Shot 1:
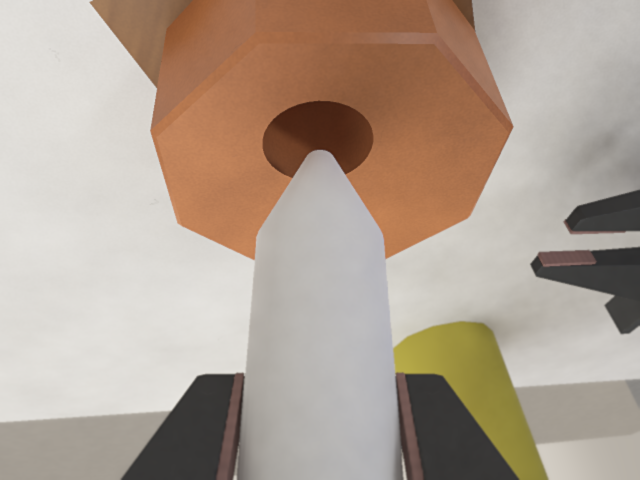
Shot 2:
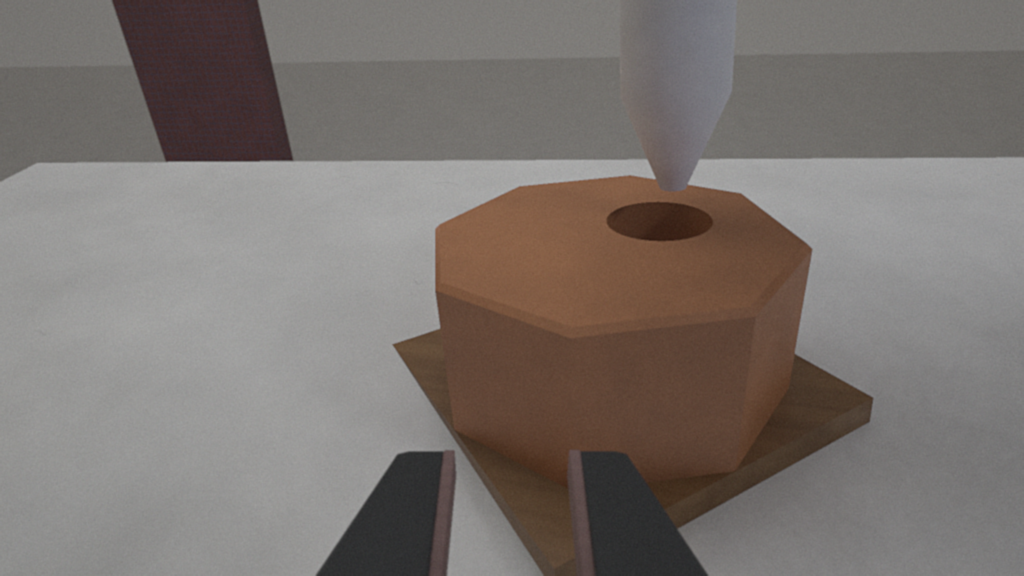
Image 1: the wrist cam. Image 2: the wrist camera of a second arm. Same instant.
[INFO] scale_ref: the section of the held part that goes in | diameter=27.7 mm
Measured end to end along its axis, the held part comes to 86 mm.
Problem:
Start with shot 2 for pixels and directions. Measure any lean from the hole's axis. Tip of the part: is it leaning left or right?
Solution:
Right.
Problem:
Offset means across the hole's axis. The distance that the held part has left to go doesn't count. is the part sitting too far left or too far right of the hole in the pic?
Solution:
too far right
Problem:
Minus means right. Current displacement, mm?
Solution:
-3 mm
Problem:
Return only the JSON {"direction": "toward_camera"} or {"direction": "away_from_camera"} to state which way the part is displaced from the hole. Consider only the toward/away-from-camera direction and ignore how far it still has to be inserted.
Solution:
{"direction": "away_from_camera"}
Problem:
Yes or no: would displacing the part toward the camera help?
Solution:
Yes
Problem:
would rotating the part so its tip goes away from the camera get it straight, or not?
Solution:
yes
